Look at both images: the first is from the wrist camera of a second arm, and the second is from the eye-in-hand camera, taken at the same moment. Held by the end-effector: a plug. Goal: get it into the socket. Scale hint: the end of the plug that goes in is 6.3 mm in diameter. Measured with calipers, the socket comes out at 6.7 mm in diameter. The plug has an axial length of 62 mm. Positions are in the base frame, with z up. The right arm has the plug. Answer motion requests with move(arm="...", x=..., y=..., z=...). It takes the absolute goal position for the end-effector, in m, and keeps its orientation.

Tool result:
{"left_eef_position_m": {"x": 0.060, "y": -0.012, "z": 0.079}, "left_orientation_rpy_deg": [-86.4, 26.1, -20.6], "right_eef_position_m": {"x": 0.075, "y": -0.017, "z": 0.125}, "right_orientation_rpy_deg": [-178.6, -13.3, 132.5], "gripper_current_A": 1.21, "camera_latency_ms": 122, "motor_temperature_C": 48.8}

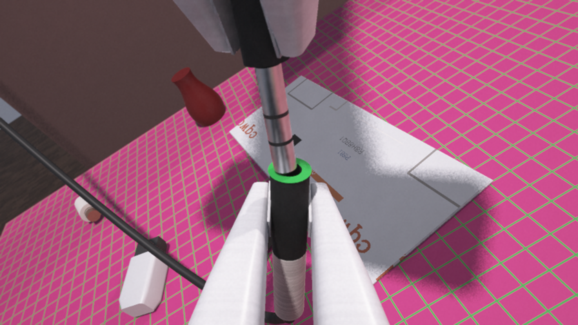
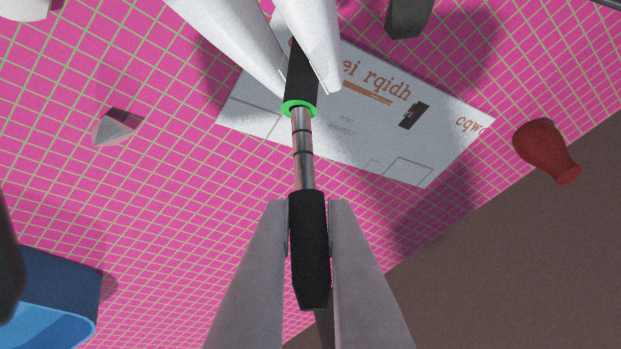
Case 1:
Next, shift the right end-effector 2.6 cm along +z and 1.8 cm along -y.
move(arm="right", x=0.075, y=-0.035, z=0.151)
